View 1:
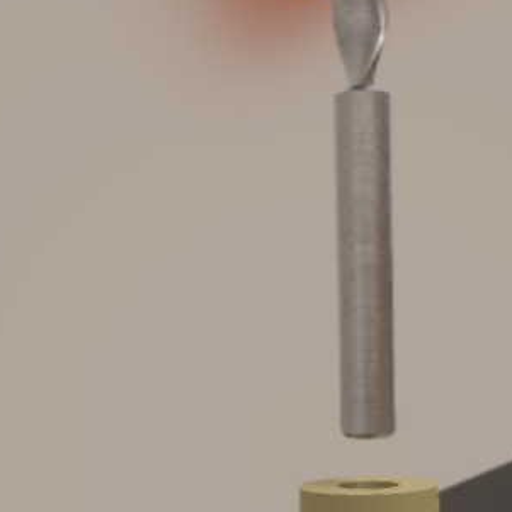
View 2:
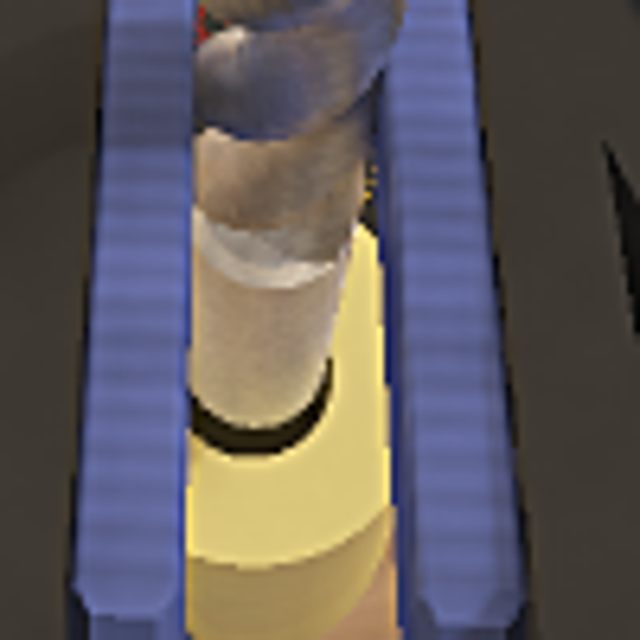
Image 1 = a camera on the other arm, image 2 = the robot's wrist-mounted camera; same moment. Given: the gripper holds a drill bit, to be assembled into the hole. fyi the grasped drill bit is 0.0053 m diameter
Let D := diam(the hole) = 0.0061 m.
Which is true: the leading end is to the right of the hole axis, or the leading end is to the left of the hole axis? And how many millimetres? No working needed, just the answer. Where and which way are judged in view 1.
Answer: 0.1 mm right
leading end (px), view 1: (368, 436)
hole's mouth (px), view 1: (368, 485)
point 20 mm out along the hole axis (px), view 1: (364, 277)
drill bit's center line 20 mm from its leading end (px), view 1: (364, 226)
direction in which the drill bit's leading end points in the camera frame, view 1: [0.02, 0.99, 0.11]
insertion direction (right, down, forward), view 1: [0.02, 0.99, 0.11]
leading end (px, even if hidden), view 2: (253, 352)
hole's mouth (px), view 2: (250, 372)
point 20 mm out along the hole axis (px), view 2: (257, 286)
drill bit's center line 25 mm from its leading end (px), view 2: (267, 237)
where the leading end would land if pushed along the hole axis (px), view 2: (252, 371)
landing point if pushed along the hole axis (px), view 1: (369, 485)
